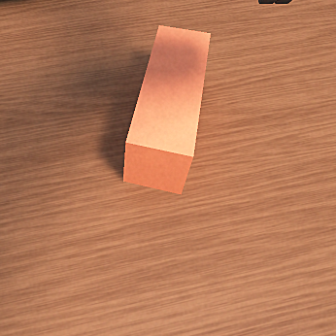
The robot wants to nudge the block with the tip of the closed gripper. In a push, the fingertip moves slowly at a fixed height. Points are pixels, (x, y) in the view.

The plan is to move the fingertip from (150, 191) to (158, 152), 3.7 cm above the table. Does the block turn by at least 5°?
No
